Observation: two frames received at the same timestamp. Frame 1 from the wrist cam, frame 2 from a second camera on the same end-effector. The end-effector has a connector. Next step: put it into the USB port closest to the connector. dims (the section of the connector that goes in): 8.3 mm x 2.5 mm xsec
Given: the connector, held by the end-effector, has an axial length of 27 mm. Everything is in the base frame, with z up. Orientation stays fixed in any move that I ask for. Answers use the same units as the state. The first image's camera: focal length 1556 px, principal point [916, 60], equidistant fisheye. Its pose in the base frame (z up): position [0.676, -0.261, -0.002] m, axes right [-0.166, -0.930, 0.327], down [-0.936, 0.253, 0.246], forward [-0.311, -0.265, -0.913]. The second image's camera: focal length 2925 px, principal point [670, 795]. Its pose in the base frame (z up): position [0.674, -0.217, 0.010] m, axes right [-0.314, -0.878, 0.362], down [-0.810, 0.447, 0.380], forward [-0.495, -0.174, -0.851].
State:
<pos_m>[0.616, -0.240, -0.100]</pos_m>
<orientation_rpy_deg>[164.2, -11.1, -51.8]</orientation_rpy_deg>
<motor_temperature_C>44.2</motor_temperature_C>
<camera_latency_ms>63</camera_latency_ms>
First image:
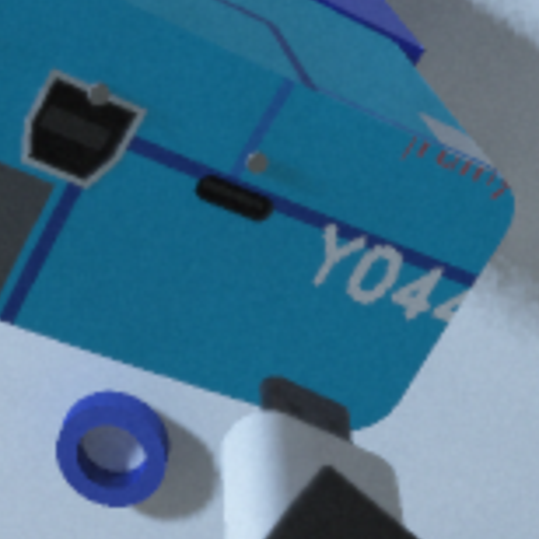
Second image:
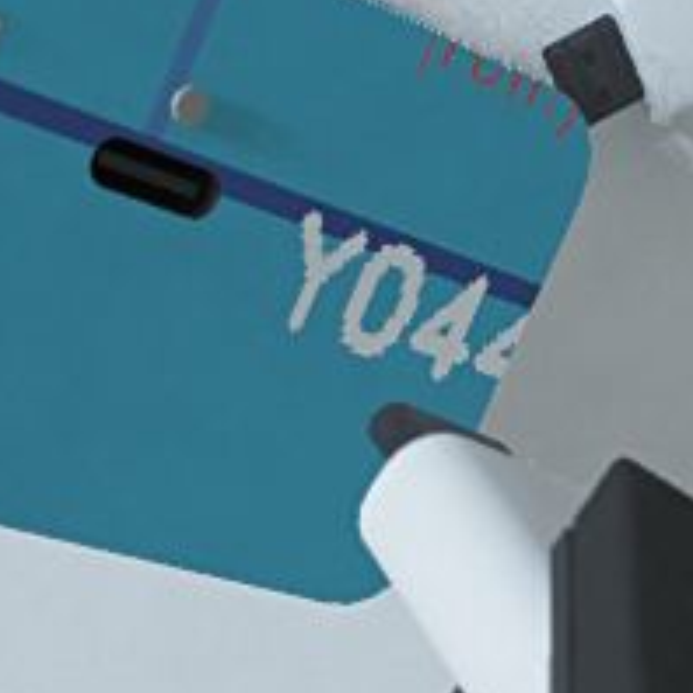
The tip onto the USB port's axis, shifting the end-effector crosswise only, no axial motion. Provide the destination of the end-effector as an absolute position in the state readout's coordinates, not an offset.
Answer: [0.619, -0.242, -0.100]

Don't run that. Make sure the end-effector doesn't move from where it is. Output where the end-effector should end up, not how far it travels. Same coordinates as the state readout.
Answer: [0.616, -0.240, -0.100]
